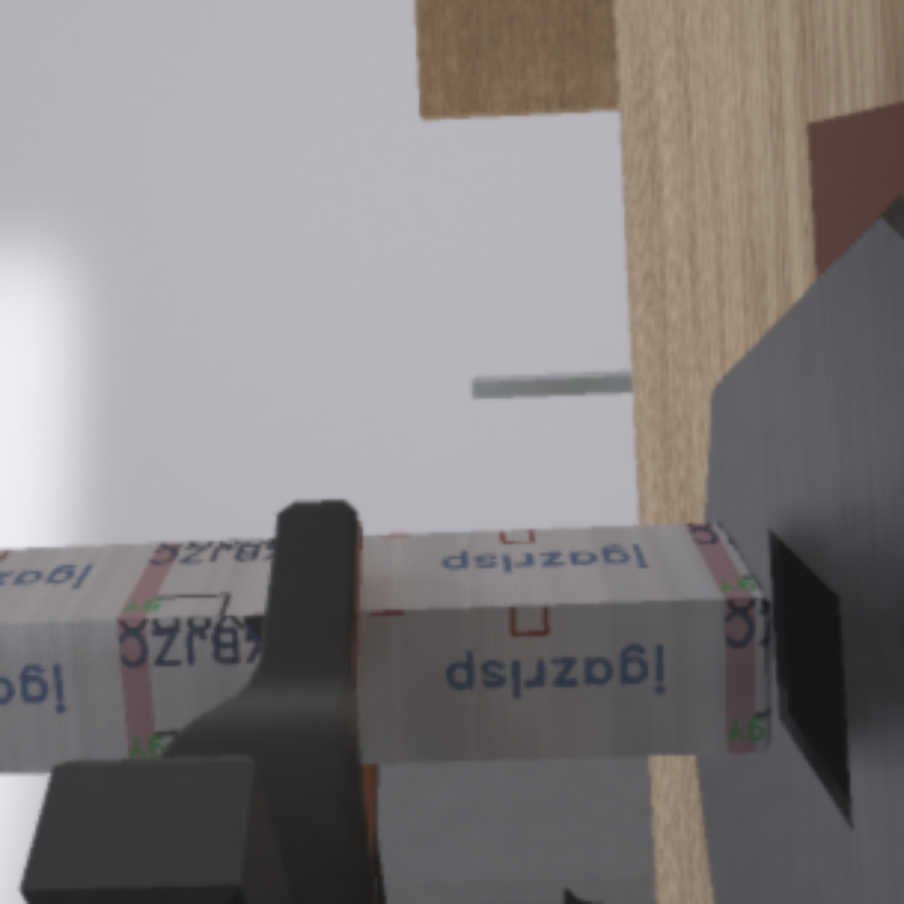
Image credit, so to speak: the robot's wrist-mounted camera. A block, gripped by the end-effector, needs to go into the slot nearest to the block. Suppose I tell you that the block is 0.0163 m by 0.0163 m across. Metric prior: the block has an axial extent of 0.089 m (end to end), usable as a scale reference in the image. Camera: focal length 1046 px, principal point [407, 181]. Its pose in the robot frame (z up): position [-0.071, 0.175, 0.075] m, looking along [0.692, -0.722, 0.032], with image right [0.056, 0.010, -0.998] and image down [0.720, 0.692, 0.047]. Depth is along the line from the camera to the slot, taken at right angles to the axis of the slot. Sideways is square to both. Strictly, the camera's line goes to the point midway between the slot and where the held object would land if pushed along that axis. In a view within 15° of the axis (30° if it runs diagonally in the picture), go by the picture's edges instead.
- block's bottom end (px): [749, 629]

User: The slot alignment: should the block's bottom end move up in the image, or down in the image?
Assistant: down

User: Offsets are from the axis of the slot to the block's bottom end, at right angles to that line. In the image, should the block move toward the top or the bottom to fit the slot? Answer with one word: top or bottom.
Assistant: bottom

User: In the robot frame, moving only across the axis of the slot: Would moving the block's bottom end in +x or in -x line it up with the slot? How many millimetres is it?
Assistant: -x, 6.8 mm

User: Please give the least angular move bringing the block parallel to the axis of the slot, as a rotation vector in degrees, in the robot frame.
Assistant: [0, 0, 0]

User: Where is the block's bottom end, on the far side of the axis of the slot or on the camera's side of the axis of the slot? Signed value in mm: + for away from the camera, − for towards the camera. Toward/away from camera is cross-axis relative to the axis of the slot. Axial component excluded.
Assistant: 8.6

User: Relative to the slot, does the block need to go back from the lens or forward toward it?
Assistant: Forward toward the lens, 8.6 mm.
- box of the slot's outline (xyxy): [770, 537, 849, 816]
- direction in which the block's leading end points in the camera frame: [1.00, -0.05, -0.03]
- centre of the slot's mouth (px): [806, 663]

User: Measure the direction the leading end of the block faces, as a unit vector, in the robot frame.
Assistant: [0.00, 0.00, -1.00]
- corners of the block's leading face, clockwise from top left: [729, 533], [770, 600], [772, 737], [731, 654]
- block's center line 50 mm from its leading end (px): [280, 645]
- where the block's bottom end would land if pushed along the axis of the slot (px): [776, 628]
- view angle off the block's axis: 76°

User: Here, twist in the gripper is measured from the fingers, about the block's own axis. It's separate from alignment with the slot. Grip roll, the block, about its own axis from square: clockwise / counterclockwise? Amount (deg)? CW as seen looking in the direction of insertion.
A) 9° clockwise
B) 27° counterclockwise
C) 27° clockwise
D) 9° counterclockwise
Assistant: B

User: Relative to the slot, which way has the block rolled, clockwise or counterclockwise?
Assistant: clockwise

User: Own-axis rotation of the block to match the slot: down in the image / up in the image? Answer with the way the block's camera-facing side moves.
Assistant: up

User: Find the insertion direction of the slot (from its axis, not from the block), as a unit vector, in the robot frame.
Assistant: [0.00, 0.00, -1.00]

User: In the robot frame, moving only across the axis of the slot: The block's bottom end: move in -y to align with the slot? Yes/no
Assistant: no

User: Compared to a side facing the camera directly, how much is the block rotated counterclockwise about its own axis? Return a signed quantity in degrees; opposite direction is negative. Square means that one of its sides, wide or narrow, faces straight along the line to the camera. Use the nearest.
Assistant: -31
